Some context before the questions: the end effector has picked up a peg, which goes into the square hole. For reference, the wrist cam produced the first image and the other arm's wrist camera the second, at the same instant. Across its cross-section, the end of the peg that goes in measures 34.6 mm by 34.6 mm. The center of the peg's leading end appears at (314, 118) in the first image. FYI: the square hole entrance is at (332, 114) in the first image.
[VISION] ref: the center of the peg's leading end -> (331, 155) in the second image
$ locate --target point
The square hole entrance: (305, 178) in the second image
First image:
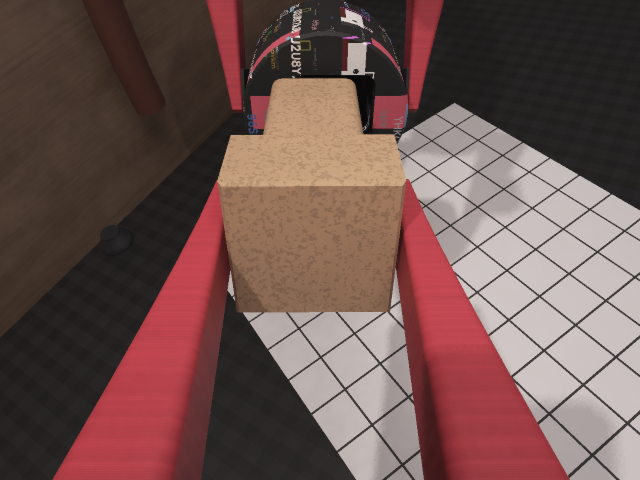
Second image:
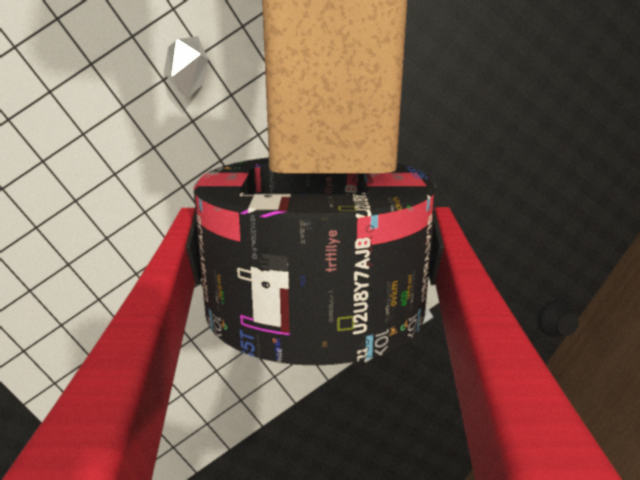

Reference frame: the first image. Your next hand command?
Swing the peg's tail end 3° further from the camera, pivoting on its tip. Shift the peg 8 mm to the right and 2 mm further from the camera. Then guide it straight in.
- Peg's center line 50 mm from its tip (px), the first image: (313, 180)
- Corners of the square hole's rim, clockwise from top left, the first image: (289, 75), (376, 74), (370, 150), (292, 150)
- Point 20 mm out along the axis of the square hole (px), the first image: (333, 138)
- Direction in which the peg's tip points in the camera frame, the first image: [0.00, -0.62, 0.78]
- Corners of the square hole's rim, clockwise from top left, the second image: (253, 165), (360, 165), (370, 194), (236, 194)
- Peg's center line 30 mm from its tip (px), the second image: (332, 47)
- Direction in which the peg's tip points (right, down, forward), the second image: [0.00, 0.91, 0.41]
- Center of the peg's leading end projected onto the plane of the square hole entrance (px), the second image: (331, 180)
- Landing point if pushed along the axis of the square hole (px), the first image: (314, 110)
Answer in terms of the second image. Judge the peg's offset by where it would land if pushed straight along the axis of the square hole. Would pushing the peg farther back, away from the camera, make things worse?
No
